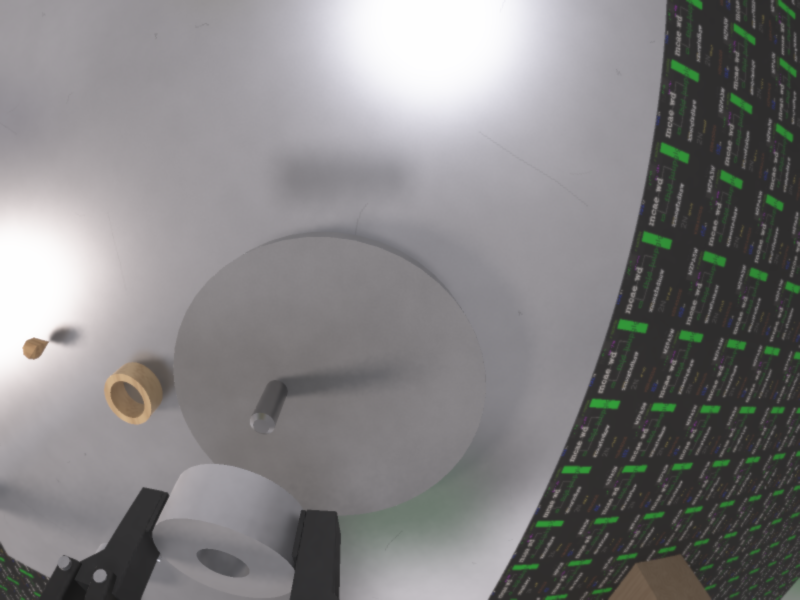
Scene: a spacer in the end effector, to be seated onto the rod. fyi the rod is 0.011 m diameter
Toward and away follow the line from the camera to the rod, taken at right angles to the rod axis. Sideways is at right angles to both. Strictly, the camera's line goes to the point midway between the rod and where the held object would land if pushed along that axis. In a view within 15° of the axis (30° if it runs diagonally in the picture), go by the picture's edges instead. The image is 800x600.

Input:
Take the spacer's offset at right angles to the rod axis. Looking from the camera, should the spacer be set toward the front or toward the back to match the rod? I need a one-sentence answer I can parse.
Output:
It should be set toward the front.
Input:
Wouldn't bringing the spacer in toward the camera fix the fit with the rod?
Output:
Yes
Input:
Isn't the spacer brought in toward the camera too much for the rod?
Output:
No
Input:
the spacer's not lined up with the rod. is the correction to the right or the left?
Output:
to the left
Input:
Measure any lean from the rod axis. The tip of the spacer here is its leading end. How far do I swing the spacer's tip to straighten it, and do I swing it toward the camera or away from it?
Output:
8°, away from the camera
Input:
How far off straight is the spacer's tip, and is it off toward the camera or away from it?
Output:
8°, toward the camera
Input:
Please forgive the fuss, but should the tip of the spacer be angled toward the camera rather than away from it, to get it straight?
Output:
No
